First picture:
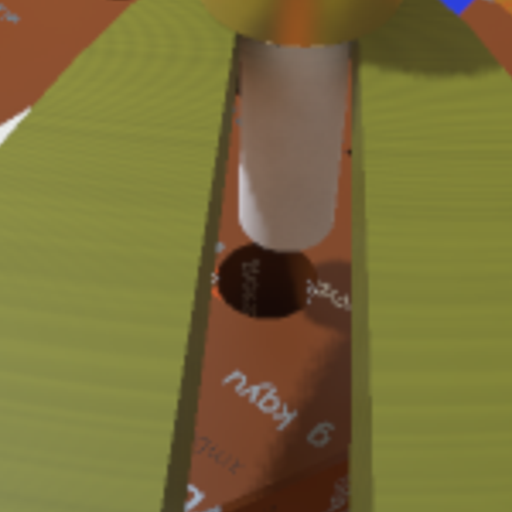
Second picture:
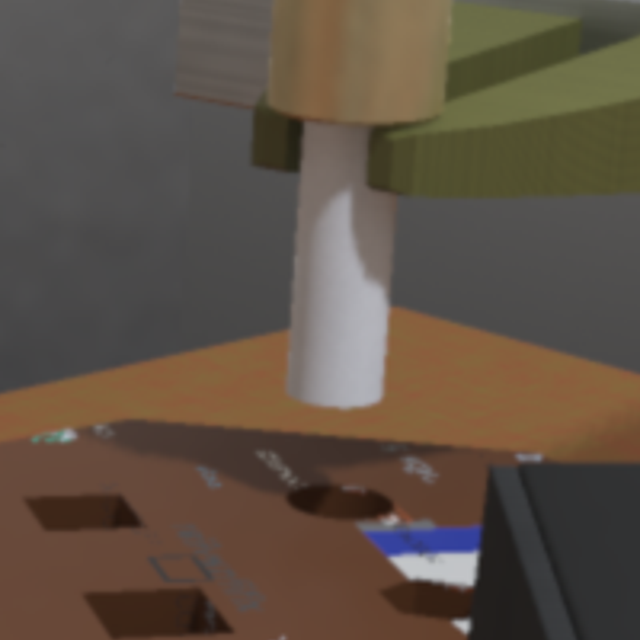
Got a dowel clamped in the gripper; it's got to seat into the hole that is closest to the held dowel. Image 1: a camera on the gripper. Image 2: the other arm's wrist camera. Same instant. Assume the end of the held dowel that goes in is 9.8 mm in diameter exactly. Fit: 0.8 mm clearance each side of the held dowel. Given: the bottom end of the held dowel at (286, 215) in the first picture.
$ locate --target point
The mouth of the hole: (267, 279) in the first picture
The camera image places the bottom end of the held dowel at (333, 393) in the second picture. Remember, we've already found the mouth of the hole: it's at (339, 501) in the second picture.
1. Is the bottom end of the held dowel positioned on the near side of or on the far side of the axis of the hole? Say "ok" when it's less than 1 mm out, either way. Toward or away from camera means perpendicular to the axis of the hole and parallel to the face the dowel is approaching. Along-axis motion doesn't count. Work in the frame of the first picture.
ok
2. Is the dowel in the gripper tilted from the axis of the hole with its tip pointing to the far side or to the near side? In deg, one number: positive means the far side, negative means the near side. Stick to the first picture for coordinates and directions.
0
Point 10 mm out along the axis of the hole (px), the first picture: (269, 223)
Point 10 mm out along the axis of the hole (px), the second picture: (346, 410)
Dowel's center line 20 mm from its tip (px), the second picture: (347, 204)
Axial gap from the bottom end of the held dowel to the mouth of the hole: 11.5 mm
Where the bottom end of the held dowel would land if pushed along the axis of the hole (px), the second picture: (326, 497)
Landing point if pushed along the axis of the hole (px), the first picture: (282, 280)
